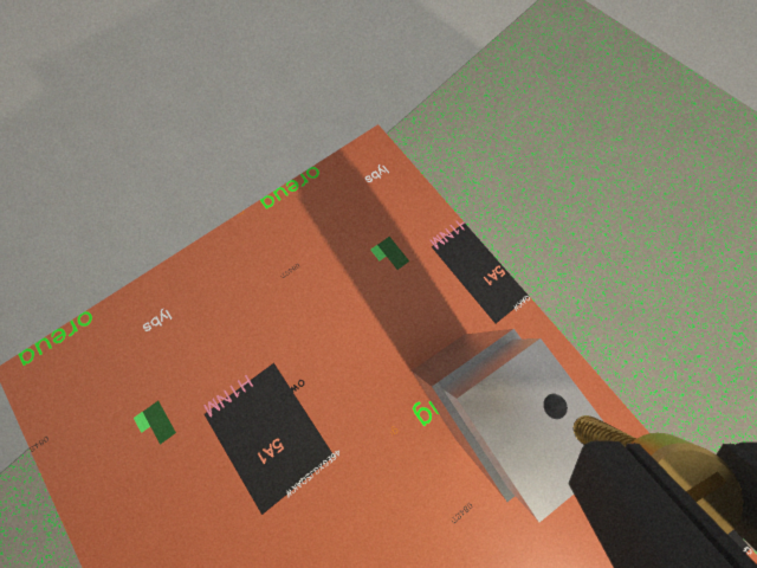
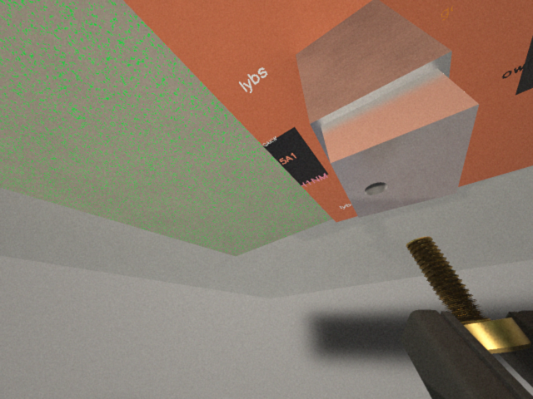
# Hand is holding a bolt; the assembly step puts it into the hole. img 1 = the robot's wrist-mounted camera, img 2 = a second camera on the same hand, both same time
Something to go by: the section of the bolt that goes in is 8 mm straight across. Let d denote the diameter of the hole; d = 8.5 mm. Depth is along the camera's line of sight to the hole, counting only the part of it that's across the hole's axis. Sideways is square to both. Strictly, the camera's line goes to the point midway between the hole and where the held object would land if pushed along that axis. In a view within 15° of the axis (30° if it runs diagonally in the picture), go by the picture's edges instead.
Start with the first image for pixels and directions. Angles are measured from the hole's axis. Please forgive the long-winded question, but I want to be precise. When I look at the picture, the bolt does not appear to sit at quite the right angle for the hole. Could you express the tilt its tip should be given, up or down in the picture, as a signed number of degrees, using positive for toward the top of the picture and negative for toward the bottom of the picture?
-6°
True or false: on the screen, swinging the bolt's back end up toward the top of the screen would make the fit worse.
False
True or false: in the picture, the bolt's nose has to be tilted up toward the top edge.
False
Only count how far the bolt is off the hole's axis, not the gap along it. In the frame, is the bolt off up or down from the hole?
down
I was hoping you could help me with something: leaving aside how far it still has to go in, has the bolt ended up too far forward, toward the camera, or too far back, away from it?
forward
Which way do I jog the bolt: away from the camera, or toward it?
away
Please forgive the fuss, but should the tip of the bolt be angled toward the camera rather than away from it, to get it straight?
Yes
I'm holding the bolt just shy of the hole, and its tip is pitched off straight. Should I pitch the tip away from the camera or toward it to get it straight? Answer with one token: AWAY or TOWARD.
TOWARD
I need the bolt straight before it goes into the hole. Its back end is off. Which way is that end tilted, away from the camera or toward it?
Toward the camera.
